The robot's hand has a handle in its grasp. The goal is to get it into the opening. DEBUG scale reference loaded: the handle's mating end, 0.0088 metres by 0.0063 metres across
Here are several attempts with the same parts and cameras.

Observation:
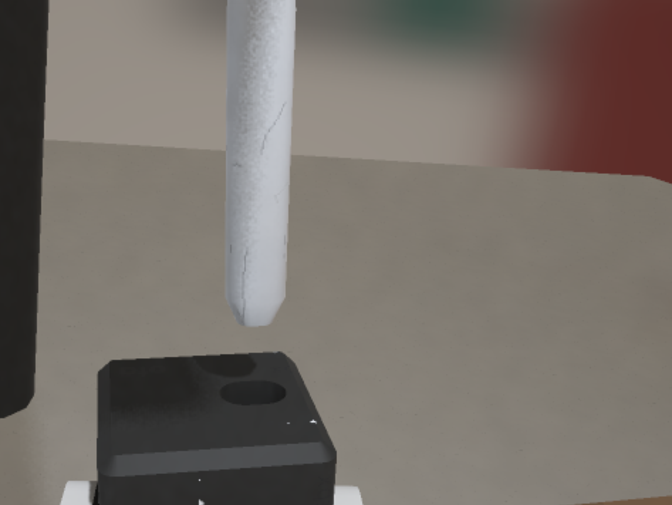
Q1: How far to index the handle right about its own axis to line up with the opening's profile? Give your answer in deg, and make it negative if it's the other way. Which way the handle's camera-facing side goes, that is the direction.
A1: 0.0
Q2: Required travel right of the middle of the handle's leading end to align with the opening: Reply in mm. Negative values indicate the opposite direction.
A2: 0.0
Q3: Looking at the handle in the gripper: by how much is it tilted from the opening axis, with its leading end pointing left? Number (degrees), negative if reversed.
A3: 0.0
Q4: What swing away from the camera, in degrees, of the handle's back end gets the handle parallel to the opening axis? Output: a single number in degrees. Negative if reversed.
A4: 0.0
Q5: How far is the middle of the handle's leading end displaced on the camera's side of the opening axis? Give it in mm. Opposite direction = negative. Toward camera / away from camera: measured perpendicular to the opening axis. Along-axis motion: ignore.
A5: 0.0
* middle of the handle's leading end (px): [254, 321]
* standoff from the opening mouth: 11.8 mm

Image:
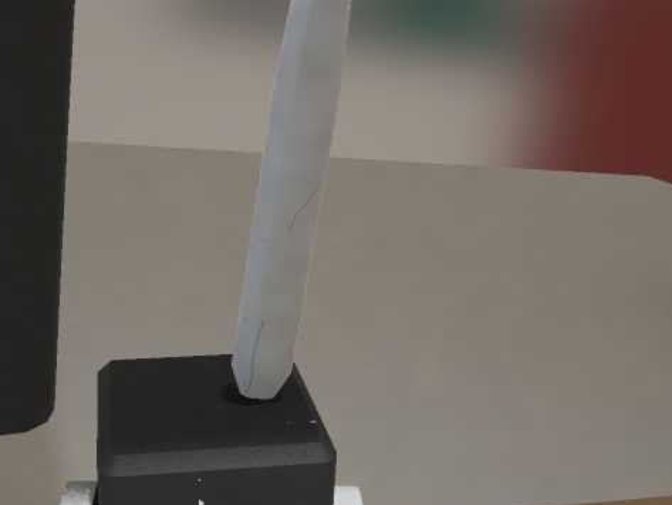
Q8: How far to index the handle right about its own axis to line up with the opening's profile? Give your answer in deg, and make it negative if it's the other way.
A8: -2.5
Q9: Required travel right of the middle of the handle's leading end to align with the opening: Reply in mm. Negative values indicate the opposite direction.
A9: -0.7
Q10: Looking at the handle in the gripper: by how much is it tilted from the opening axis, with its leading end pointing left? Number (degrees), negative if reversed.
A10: 7.2
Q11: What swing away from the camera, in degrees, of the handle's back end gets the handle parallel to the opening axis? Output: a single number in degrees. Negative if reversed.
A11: -3.6
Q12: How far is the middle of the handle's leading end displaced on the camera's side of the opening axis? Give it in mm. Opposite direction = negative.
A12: 4.3
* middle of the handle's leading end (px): [257, 393]
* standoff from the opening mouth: 2.2 mm
